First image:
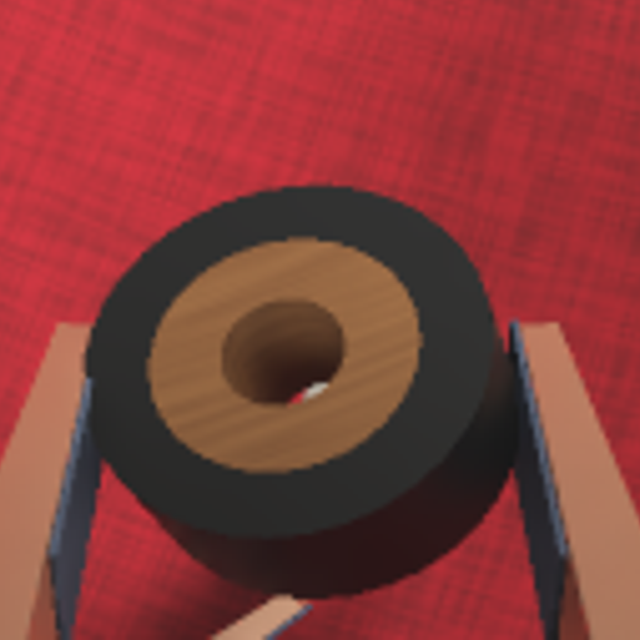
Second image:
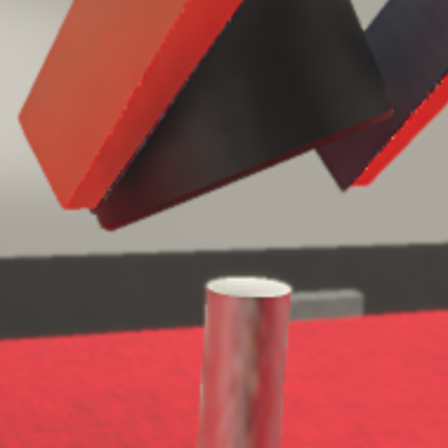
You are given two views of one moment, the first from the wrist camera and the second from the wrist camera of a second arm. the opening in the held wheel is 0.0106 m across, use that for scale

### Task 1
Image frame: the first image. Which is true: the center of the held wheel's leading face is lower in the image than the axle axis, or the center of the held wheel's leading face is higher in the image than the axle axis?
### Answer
lower
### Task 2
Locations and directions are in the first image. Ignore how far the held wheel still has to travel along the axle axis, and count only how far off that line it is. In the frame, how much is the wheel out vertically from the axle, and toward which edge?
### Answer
4.6 mm, toward the bottom edge
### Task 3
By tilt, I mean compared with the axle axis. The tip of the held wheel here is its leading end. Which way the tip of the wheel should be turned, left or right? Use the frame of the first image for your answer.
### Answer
It should be turned to the left.
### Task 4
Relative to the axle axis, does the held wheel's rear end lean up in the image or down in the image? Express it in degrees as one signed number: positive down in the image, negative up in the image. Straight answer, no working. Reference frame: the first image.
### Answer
-22
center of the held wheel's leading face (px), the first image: [330, 431]
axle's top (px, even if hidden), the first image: [378, 392]
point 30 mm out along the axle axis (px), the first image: [393, 369]
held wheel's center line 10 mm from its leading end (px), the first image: [302, 385]
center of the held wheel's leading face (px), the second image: [252, 173]
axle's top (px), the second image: [249, 287]
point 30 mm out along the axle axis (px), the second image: [264, 33]
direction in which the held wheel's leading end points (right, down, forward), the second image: [0.38, 0.93, 0.02]
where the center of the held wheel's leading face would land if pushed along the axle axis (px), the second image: [244, 300]
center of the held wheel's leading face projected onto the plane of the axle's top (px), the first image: [328, 436]
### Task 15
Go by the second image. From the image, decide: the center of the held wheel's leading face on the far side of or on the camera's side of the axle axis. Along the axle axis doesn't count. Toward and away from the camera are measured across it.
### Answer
camera's side
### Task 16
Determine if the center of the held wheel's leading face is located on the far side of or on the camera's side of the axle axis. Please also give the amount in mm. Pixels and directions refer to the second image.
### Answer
6.7 mm to the camera's side
